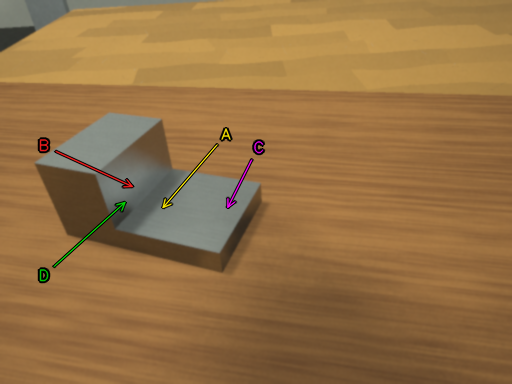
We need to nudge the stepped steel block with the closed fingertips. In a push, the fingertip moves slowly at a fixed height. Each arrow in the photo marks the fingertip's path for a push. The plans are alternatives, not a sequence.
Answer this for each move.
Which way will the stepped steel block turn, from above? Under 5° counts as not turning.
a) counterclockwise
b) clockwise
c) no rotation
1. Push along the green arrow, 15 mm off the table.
c
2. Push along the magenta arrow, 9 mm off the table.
b
